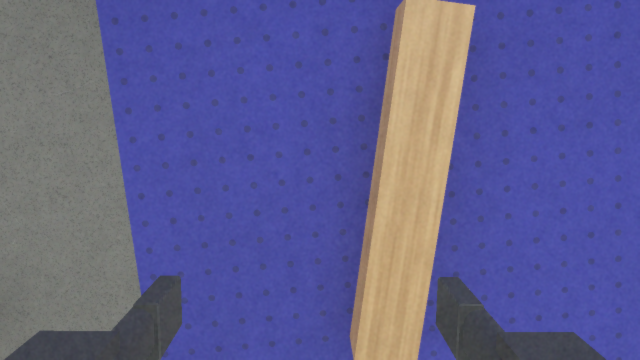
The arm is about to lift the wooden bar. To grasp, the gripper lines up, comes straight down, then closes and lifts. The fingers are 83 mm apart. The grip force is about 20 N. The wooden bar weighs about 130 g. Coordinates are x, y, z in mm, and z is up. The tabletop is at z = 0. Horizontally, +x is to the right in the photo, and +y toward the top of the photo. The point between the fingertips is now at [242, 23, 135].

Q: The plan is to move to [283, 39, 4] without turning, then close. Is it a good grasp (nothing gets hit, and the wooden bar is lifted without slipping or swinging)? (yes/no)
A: yes
